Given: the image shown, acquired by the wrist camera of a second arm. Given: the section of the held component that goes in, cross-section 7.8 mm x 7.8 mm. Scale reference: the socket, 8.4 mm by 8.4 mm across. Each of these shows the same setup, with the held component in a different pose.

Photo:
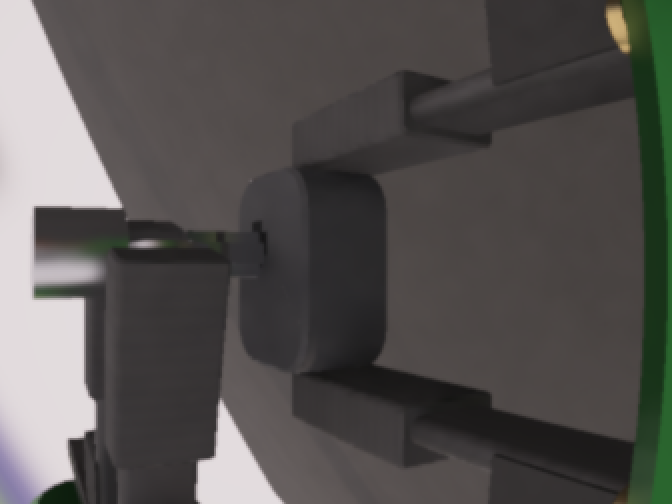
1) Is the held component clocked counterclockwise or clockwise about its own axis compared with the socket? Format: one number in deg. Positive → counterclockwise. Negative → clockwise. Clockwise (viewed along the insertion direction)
+3
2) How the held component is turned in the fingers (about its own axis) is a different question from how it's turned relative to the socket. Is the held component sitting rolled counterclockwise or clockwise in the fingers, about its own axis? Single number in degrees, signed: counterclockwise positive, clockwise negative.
+17
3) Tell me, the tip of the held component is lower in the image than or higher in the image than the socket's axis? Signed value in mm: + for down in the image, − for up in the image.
+2
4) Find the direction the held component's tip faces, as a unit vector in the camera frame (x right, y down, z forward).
[0.87, 0.00, 0.49]

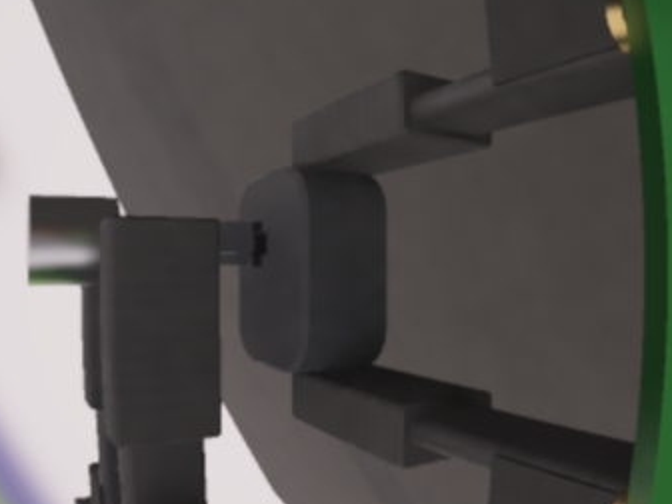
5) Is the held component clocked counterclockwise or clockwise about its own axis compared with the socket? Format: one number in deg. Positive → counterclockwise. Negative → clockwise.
0
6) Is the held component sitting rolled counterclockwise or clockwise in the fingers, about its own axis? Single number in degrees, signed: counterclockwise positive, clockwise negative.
0
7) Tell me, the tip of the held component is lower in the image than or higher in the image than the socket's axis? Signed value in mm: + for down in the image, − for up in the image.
0
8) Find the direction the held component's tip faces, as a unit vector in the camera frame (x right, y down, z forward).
[0.87, 0.00, 0.49]

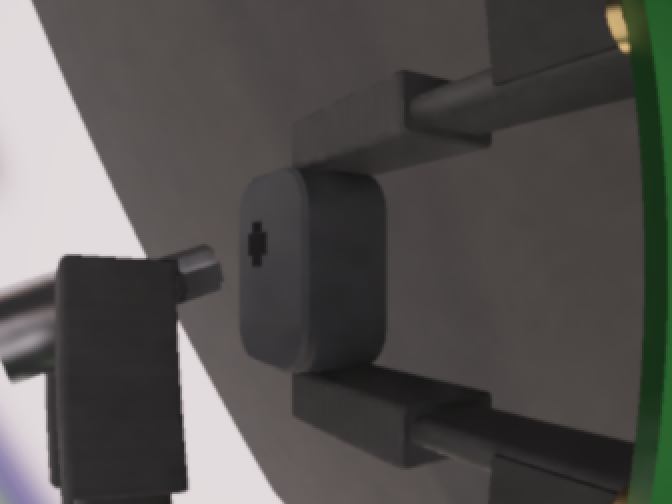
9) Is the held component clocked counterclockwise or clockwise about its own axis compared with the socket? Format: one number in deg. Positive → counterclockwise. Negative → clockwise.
-13
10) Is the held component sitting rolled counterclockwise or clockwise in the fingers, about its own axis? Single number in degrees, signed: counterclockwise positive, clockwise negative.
-29
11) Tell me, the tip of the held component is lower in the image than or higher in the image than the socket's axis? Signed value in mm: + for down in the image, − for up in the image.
+4
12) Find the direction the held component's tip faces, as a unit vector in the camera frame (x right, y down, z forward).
[0.85, -0.30, 0.44]

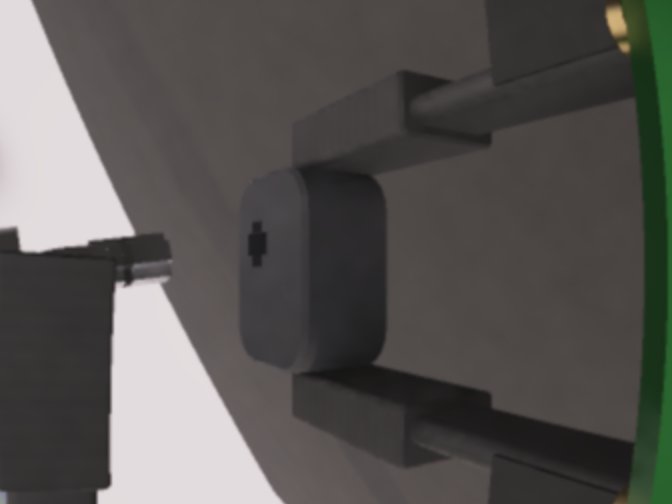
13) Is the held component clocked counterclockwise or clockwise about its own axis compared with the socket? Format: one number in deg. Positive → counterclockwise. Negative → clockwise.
+17
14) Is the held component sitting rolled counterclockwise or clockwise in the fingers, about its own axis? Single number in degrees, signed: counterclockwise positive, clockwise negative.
+19
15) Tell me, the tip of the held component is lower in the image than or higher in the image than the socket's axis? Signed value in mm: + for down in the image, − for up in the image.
+3
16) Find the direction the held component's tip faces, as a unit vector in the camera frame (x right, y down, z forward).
[0.86, -0.12, 0.50]

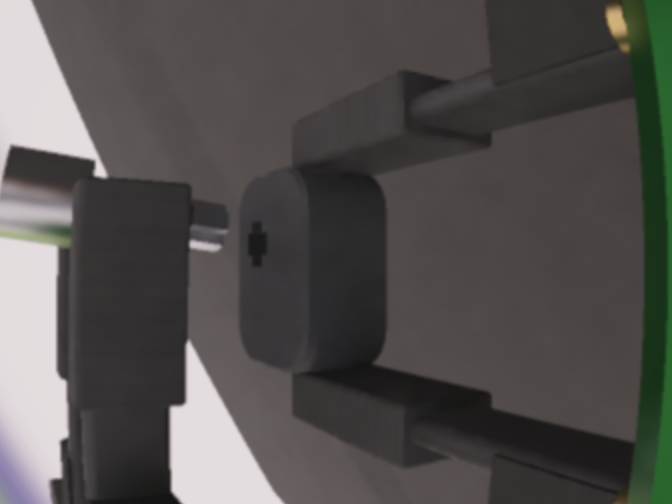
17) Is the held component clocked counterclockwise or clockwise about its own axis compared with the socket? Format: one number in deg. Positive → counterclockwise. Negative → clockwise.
+15
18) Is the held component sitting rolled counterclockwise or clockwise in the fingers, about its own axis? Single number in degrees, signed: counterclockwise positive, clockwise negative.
+14
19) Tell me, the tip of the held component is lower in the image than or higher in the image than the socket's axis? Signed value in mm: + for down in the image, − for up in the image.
-3
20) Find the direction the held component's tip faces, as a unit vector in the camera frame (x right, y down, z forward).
[0.88, 0.14, 0.45]

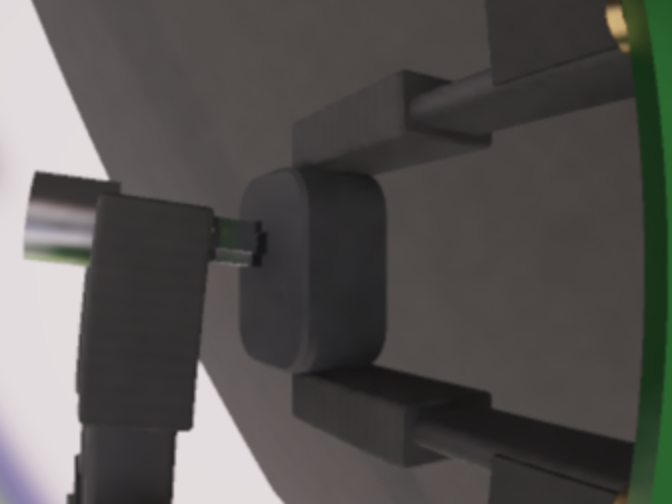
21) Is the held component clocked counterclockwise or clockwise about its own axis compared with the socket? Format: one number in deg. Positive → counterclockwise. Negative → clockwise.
+1
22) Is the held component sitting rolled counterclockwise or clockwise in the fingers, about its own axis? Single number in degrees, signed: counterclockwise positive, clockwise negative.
0
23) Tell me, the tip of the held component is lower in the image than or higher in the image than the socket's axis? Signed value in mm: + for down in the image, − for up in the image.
0
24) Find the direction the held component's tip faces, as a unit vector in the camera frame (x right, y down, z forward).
[0.91, 0.12, 0.39]

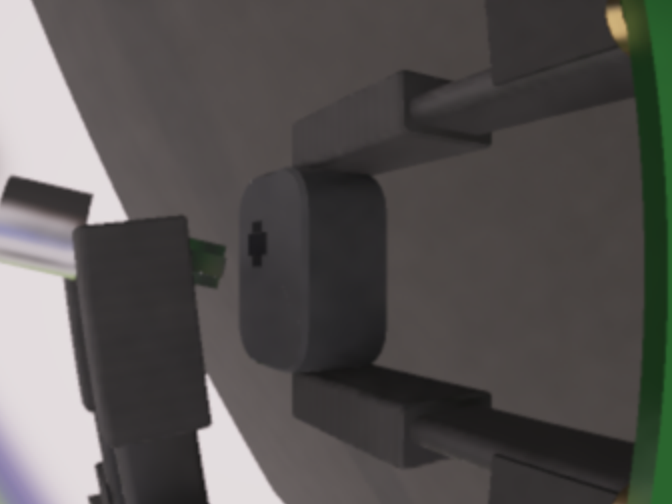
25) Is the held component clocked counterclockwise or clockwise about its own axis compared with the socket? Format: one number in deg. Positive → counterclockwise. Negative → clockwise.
-2
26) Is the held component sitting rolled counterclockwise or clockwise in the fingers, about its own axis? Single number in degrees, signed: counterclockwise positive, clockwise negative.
-3
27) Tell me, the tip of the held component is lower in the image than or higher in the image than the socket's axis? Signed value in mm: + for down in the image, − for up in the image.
+4
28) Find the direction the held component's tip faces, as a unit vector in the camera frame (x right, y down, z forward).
[0.91, 0.21, 0.36]

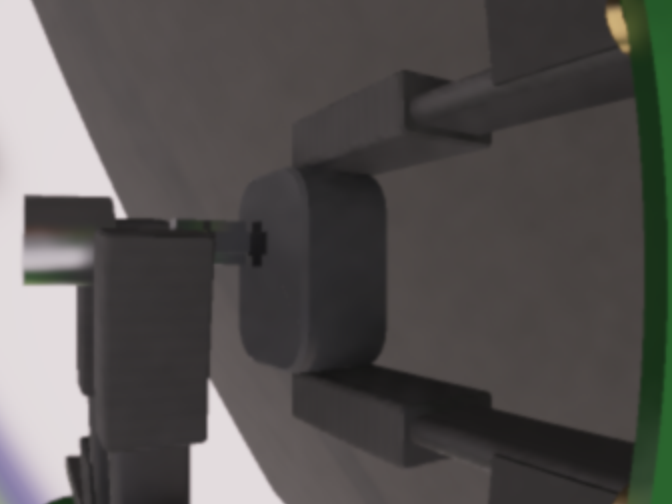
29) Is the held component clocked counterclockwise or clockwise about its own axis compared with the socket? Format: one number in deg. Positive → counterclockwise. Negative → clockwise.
0
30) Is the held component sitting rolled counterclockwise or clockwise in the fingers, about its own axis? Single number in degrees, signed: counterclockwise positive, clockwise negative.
+9
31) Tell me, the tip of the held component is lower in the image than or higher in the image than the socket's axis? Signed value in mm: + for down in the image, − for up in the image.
0
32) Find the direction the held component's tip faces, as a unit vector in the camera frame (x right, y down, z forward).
[0.87, 0.00, 0.49]
